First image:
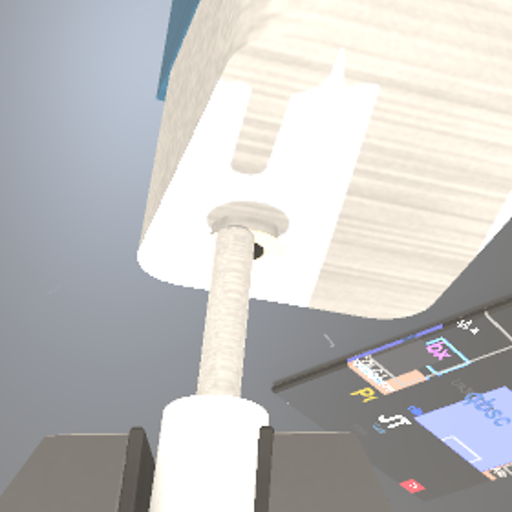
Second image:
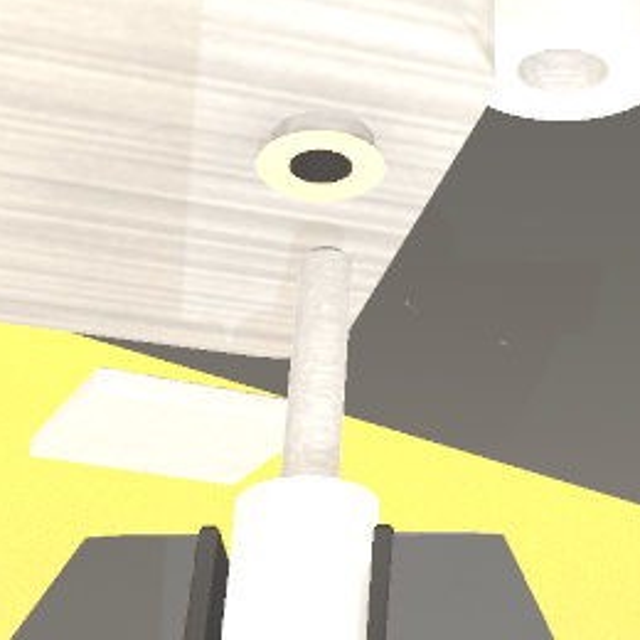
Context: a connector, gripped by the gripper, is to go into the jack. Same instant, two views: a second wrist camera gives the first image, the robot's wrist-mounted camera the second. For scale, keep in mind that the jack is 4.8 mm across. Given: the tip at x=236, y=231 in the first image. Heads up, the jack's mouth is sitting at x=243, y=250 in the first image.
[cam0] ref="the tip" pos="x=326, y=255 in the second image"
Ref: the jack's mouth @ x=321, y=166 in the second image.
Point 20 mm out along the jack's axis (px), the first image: x=223, y=446
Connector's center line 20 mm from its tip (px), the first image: x=213, y=439
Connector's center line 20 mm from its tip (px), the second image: x=305, y=536
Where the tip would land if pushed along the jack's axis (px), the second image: x=328, y=226
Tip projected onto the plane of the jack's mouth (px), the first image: x=238, y=210

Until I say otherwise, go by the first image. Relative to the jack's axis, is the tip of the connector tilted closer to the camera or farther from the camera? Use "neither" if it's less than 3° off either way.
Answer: neither

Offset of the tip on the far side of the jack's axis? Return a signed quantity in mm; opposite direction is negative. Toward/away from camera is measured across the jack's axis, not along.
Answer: -8.5
